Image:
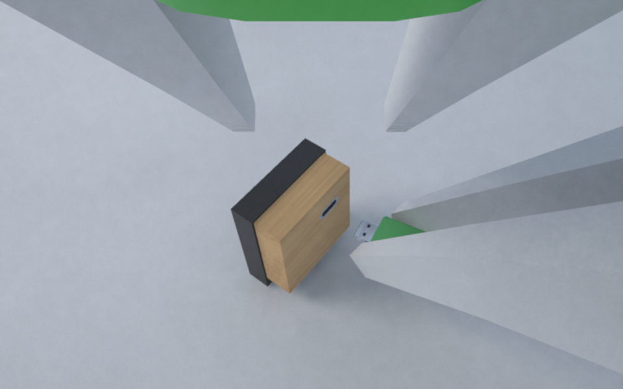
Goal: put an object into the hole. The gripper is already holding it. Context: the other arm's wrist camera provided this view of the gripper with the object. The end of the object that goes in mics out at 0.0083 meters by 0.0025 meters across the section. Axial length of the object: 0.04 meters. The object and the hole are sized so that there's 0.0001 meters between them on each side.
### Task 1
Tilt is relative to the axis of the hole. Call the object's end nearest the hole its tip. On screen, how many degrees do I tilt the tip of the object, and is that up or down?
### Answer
9°, up
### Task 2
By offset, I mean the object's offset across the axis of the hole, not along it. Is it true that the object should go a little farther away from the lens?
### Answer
No
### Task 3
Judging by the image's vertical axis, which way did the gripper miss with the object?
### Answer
Down
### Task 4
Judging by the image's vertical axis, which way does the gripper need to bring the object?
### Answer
Up
